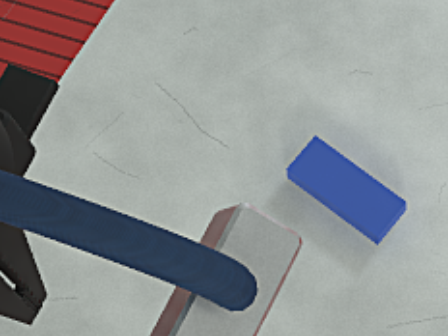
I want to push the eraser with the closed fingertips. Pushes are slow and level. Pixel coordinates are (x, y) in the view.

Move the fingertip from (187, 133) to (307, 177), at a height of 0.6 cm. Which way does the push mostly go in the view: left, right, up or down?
right

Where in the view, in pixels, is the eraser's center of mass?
(346, 189)

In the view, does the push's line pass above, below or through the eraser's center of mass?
Through it

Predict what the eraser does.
It slides along with almost no turn.
